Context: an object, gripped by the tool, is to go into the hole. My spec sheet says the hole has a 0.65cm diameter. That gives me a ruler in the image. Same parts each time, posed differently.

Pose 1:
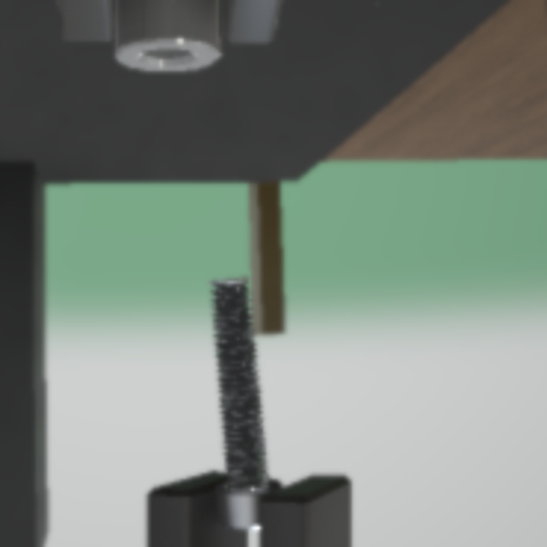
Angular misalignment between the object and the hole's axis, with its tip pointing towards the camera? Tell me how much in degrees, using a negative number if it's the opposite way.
+6

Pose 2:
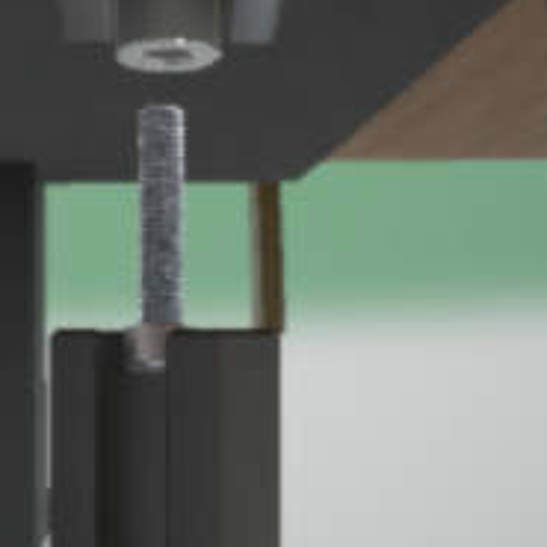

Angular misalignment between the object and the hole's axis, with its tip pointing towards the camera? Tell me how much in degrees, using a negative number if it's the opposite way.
-6

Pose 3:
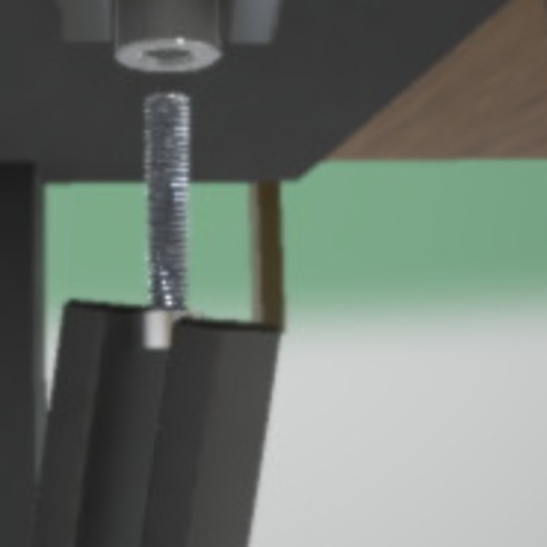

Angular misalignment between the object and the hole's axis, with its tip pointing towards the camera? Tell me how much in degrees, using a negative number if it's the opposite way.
0

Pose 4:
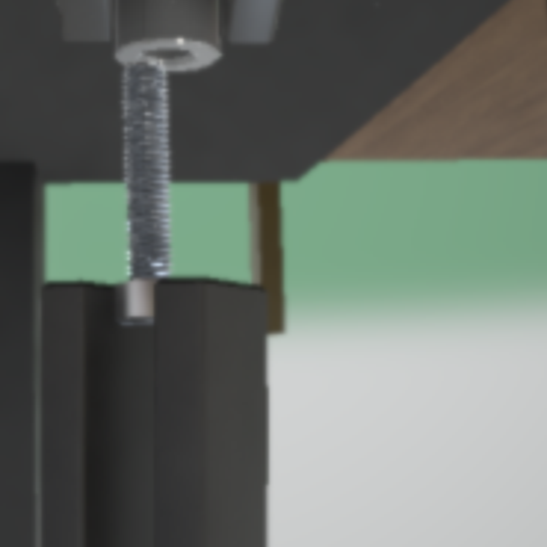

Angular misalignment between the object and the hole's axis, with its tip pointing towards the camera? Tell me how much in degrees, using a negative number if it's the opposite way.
-2

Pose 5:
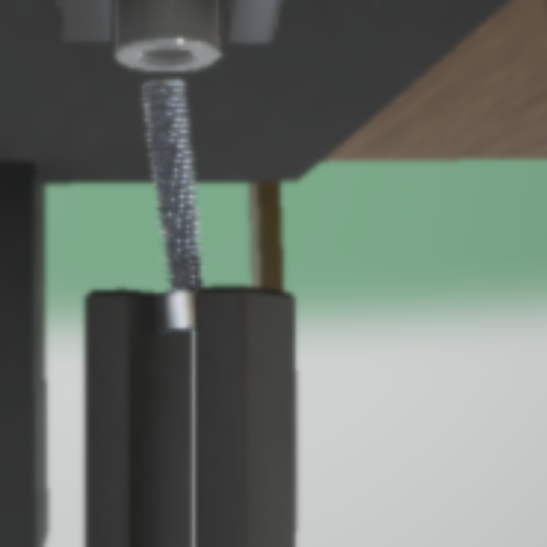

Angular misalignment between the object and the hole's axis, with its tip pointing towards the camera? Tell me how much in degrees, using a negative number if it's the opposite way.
+3

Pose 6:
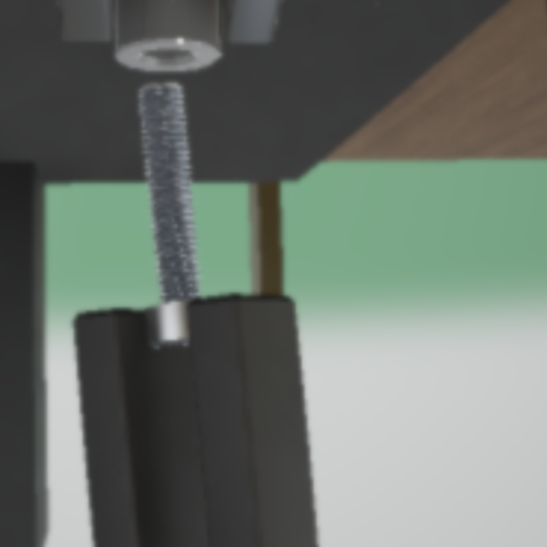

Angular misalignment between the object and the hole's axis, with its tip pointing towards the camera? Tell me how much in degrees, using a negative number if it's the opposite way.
-1

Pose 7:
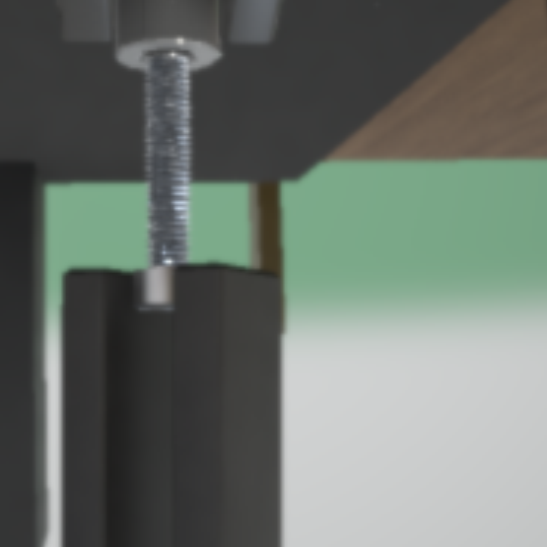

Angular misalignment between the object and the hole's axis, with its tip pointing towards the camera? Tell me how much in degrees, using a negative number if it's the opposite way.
0

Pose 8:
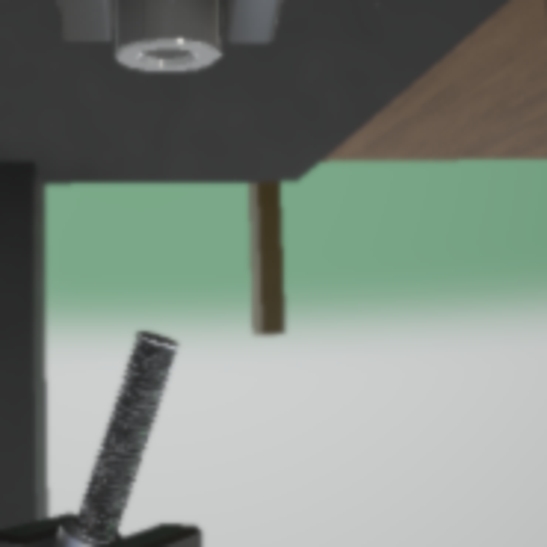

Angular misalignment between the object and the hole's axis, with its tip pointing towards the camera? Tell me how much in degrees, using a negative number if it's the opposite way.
+10
